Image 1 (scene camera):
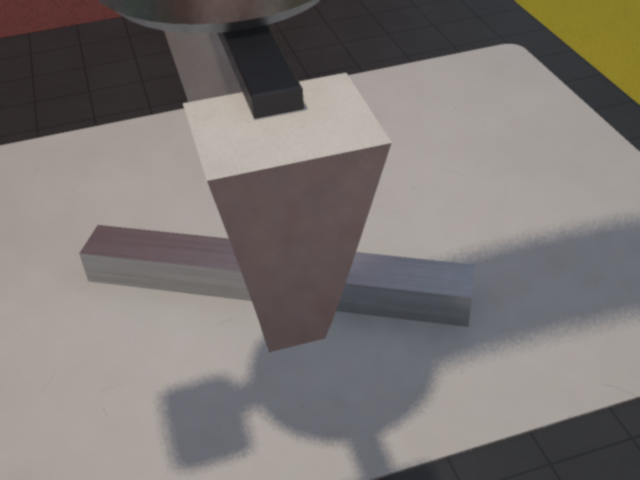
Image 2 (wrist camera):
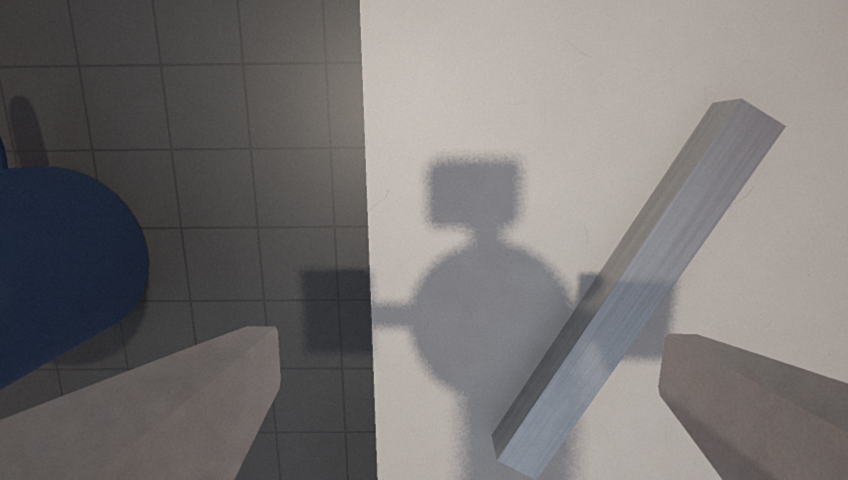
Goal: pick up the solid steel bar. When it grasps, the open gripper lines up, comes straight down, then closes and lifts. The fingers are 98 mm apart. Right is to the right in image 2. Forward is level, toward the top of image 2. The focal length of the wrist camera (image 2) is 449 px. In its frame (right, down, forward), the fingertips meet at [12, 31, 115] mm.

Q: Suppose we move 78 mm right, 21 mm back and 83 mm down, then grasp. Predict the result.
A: The fingers miss it, and close on air.
